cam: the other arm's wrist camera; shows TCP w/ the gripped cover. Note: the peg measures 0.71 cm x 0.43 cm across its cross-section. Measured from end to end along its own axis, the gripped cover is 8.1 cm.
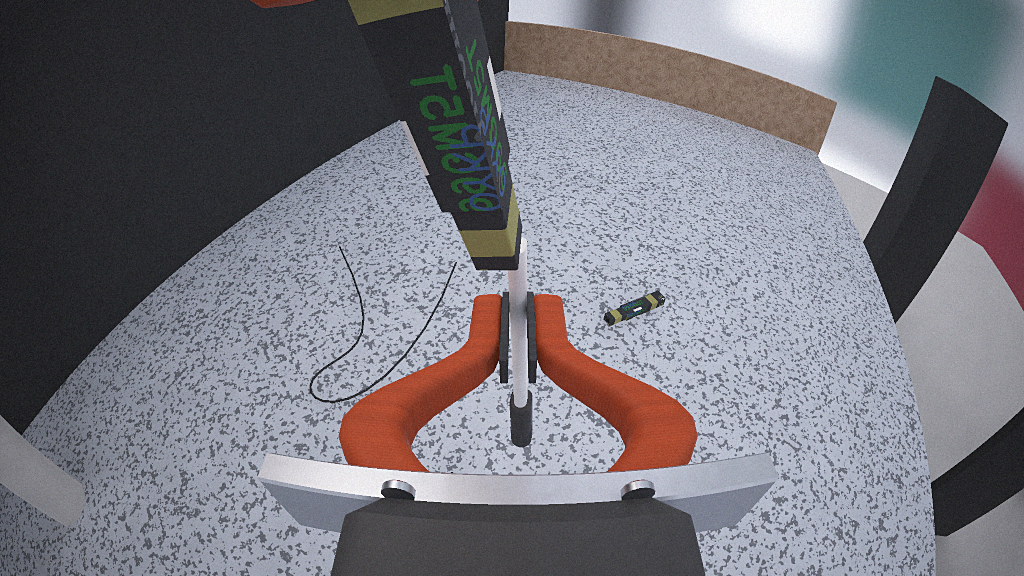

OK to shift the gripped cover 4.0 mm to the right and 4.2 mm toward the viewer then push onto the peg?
Not yet. That move goes the wrong way. Tilt the gripped cover's back end 8 degrees to the right and 20 degrees away from the viewer, pivoting on its leading end. Turn it 3 degrees clockwise, as seen from its back end. Shift the gripped cover 4.0 mm to the right and 4.2 mm away from the viewer. Then push it straight on.
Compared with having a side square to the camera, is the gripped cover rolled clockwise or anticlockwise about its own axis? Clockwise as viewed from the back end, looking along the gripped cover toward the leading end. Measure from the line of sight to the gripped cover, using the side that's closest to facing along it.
clockwise
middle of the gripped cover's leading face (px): [499, 247]
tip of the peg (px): [517, 245]
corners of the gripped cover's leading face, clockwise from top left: [482, 225], [522, 225], [518, 271], [475, 271]
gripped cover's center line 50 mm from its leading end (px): [434, 44]
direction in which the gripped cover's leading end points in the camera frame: [0.14, 0.47, 0.87]
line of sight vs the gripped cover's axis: 36 degrees
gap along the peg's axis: 2.5 mm
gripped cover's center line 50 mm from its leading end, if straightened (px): [487, 10]
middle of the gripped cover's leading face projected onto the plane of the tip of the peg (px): [500, 256]
